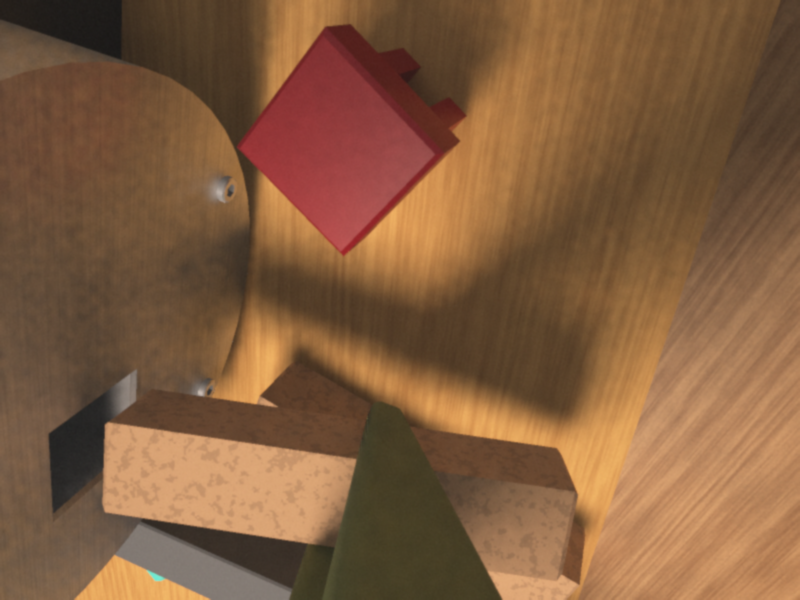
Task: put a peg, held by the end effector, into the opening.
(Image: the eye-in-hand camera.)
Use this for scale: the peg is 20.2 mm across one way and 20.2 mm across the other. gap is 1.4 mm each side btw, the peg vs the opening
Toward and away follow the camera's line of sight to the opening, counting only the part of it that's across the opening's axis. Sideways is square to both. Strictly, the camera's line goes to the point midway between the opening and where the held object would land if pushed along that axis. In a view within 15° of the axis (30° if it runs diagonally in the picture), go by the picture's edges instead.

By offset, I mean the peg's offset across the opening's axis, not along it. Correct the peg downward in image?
Yes
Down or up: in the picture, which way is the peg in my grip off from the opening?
up
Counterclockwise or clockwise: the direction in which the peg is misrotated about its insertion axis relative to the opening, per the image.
clockwise
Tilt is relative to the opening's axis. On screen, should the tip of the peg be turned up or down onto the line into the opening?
up
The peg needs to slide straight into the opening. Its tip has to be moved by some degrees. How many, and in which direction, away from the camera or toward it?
3 degrees, away from the camera.
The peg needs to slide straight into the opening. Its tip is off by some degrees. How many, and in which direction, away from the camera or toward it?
3 degrees, toward the camera.
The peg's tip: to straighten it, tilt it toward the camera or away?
Away, by 3°.
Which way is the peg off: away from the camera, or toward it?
away
